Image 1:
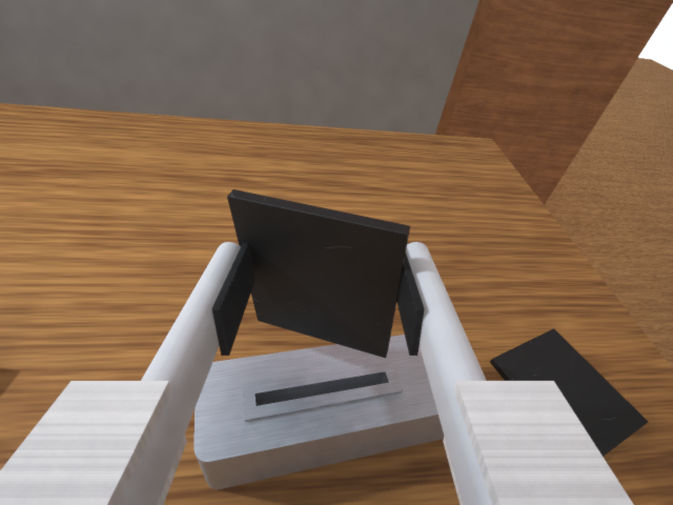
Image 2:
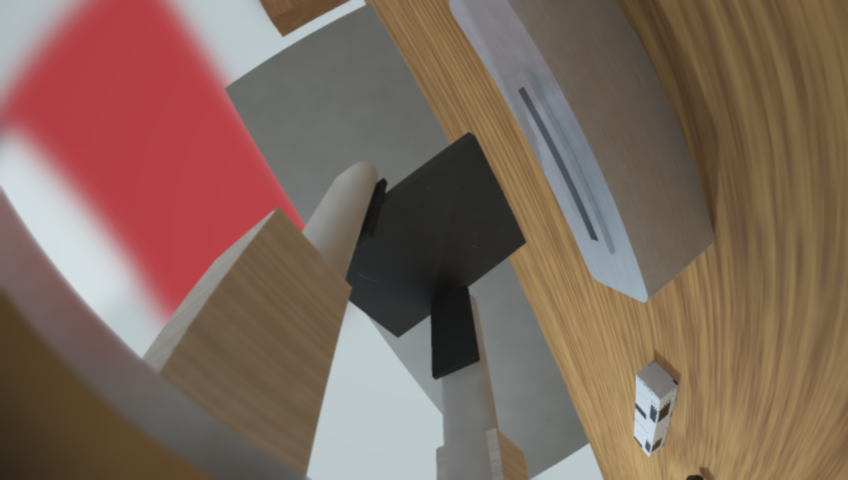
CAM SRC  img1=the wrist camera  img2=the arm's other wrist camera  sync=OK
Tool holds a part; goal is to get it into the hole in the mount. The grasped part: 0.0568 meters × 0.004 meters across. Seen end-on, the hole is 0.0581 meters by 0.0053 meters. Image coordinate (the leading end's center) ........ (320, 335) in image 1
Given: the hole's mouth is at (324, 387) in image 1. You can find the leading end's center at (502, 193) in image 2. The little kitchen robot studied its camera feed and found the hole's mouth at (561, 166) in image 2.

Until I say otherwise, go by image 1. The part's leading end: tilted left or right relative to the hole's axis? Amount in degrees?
7.1° right

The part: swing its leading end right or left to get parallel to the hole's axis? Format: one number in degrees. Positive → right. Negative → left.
-7.1

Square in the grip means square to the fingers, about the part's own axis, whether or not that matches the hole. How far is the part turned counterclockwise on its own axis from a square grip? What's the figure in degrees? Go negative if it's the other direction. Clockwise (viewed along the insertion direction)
-18.5

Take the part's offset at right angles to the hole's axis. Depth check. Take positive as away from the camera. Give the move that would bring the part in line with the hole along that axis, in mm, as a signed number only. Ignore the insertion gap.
-13.0

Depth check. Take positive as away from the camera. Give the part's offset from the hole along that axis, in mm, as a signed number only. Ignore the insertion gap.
+13.0

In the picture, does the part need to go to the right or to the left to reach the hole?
It needs to go to the right.

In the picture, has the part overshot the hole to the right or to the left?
It has overshot to the left.

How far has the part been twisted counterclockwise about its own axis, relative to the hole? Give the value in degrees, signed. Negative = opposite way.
-32.0

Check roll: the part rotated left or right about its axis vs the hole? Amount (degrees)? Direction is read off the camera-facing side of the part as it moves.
32.0° left
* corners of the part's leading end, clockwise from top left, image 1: (262, 314), (388, 350), (385, 358), (257, 321)
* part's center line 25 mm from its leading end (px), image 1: (318, 297)
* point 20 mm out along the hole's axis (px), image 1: (329, 364)
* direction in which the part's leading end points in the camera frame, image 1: [0.00, 0.72, 0.70]
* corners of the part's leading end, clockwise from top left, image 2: (469, 131), (475, 135), (526, 242), (521, 237)
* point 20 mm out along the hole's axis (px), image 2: (513, 195)
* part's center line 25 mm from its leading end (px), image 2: (446, 235)
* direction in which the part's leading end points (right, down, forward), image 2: [0.80, -0.60, -0.03]
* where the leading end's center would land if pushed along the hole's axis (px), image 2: (544, 168)
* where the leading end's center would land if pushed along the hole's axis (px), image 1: (316, 358)

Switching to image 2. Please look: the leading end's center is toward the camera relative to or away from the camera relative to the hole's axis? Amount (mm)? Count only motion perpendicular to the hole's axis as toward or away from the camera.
14.0 mm away

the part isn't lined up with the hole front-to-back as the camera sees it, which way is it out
back, away from the camera
